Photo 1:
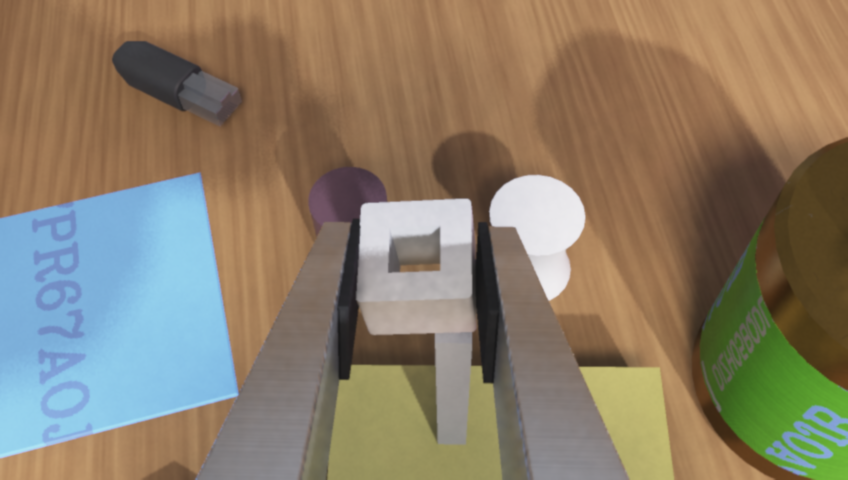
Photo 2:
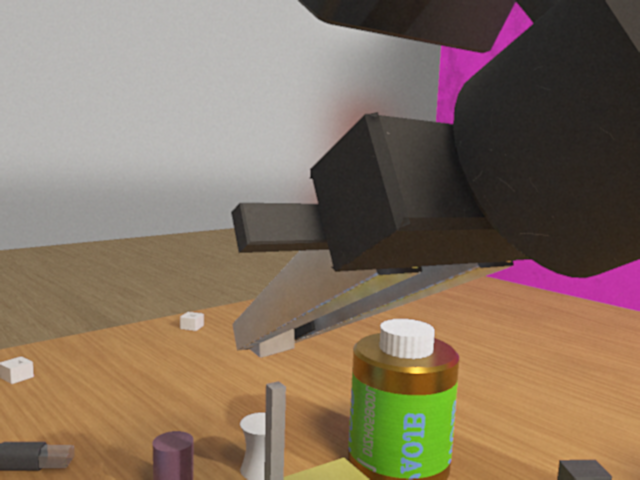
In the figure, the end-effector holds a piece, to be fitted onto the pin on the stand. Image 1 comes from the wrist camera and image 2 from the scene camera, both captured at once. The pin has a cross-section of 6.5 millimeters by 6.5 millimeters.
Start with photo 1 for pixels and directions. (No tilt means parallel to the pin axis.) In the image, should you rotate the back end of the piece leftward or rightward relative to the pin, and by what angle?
Rightward, 5°
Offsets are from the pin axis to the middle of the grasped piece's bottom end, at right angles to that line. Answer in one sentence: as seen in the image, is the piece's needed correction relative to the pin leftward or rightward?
Its needed correction is rightward.
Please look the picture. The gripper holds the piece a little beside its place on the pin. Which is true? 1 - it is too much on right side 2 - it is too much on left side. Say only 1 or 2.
2
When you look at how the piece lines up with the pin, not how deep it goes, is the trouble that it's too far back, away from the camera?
No
